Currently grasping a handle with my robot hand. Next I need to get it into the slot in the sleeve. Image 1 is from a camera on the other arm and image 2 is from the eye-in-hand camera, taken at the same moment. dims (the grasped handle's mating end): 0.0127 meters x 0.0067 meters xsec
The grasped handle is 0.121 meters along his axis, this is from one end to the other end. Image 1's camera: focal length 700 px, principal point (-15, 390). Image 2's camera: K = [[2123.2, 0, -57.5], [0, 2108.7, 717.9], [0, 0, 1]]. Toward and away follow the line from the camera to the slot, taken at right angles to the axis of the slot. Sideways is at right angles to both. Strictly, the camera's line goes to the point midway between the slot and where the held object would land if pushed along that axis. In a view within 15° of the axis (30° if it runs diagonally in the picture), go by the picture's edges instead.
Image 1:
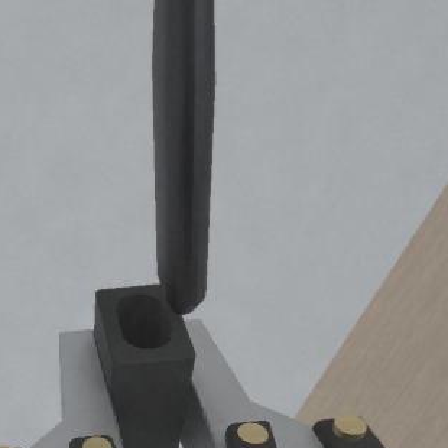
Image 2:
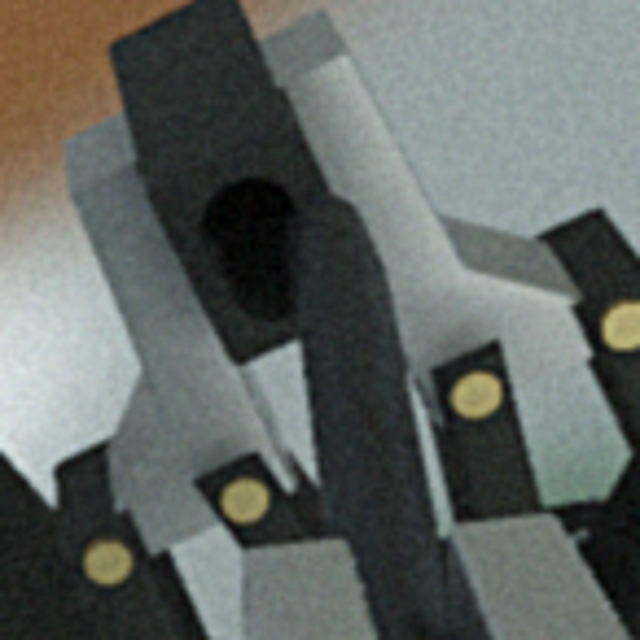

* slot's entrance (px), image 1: (143, 320)
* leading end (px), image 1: (180, 299)
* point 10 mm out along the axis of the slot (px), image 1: (147, 275)
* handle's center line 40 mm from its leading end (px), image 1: (182, 75)
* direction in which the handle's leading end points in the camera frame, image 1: [0.20, 0.64, 0.74]
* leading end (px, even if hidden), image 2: (333, 235)
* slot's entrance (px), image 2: (262, 250)
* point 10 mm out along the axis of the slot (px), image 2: (280, 299)
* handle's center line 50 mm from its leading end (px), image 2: (391, 584)
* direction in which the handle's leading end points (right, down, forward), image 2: [0.06, -0.66, 0.75]
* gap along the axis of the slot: 3.8 mm
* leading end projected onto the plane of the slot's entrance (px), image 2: (325, 217)
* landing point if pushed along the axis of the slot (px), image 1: (178, 316)

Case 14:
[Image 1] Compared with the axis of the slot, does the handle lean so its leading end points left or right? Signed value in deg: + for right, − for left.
6

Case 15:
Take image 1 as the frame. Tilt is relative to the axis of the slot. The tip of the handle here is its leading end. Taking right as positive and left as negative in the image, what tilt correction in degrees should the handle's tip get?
-6°

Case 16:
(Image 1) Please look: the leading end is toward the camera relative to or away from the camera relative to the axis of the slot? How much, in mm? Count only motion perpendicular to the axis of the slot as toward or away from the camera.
away, 2.0 mm

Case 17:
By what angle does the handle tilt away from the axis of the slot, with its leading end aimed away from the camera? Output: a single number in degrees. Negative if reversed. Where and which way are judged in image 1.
4

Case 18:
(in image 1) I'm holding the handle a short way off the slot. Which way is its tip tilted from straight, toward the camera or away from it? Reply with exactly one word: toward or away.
away

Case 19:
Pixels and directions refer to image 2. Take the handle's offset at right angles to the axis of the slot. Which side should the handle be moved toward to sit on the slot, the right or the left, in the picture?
left

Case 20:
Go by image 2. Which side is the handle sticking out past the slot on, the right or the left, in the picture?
right
